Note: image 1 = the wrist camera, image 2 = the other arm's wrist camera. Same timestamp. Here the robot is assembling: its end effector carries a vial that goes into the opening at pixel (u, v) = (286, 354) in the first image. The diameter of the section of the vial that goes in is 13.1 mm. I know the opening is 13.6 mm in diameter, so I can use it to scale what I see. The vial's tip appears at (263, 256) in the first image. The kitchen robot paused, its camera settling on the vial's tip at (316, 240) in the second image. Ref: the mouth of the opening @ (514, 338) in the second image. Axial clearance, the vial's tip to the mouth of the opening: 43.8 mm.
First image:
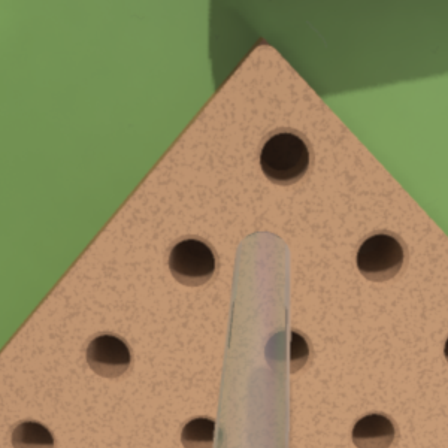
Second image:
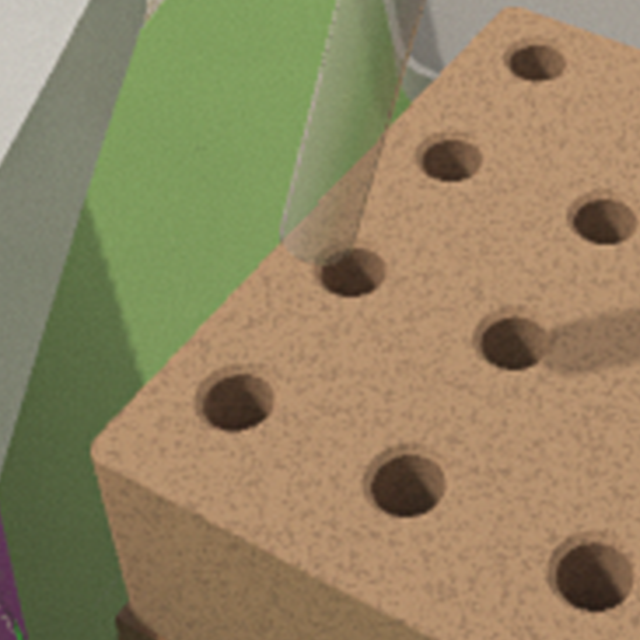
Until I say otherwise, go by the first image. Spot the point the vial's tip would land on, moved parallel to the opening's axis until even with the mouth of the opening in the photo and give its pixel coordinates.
(263, 227)
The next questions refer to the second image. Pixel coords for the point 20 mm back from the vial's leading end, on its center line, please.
(339, 155)
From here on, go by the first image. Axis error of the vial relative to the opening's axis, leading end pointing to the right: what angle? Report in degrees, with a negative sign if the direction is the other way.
1.5
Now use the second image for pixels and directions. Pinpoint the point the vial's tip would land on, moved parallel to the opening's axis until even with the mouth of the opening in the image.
(335, 403)
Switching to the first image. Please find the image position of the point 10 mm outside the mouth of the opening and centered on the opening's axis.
(287, 363)
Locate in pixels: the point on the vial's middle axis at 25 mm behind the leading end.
(259, 308)
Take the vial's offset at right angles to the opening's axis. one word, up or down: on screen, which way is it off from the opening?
up
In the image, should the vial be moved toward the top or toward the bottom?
Bottom
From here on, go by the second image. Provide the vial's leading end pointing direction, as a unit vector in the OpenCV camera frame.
[-0.27, 0.78, 0.57]
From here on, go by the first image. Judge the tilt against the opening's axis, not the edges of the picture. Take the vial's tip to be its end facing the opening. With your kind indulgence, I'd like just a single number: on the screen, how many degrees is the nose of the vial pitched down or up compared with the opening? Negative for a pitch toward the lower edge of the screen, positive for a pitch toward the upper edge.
+15.4°
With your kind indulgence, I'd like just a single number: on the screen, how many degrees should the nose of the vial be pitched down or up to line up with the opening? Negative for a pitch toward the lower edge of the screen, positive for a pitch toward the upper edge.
-15.4°
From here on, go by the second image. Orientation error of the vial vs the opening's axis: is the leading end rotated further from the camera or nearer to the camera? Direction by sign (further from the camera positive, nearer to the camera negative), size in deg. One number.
-0.7
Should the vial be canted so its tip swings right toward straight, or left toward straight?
Right
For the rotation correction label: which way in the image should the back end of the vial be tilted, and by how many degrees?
Left, 15.4°
